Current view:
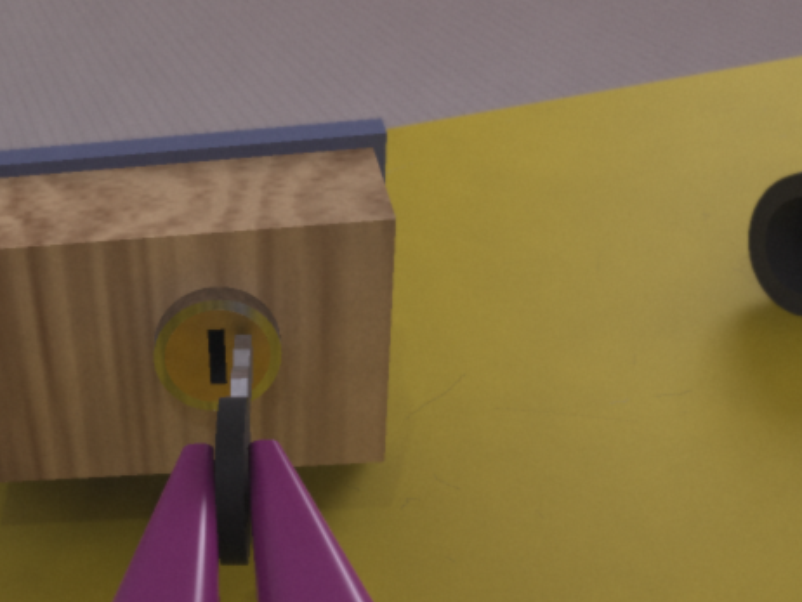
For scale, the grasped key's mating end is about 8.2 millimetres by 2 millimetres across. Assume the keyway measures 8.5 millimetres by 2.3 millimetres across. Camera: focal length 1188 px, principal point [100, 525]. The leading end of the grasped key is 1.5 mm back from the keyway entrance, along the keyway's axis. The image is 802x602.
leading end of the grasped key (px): [244, 343]
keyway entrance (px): [217, 357]
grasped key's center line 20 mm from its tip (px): [238, 426]
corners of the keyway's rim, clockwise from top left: [207, 329], [224, 328], [227, 383], [210, 384]
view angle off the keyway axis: 30.3°
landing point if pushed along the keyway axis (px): [244, 337]
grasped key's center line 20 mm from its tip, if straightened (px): [250, 426]
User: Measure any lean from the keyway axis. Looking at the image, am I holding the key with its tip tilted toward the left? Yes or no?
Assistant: No
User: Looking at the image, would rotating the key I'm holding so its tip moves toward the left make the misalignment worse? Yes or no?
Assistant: No
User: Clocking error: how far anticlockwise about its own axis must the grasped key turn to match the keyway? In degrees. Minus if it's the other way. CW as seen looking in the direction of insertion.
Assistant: 0.0
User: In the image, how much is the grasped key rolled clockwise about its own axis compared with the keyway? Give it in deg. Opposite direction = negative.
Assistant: 0.0
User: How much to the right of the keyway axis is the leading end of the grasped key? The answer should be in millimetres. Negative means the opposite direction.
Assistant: 3.7
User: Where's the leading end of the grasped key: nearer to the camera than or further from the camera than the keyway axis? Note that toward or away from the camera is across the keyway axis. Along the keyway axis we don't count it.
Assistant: nearer
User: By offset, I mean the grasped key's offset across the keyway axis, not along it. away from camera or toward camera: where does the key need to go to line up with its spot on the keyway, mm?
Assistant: away from camera, 2.7 mm
